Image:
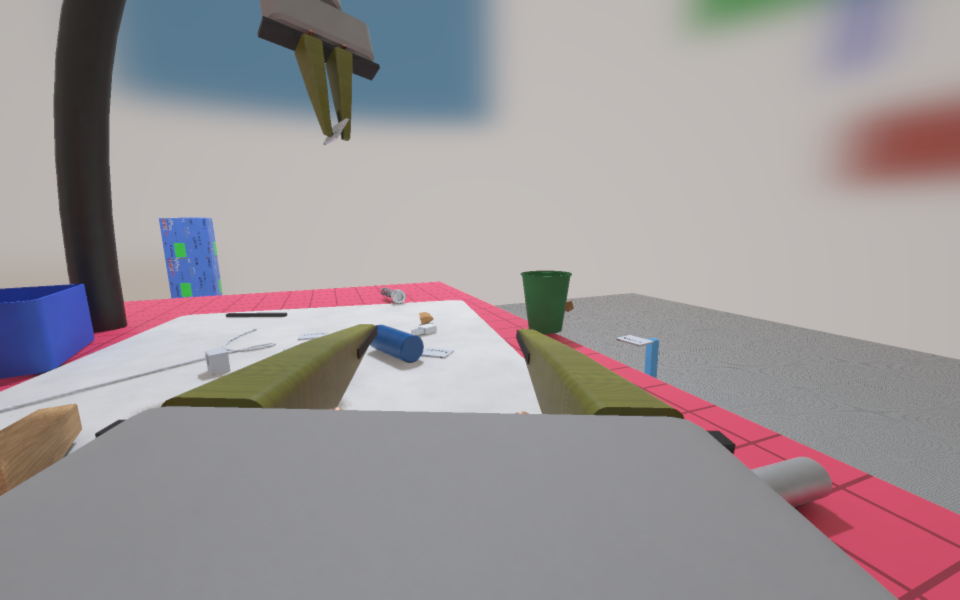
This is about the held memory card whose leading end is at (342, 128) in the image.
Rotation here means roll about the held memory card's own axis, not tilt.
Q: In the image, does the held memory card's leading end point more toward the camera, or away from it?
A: Toward

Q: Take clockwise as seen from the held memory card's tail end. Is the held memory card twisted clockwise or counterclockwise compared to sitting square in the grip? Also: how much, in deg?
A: Counterclockwise, 28.5°
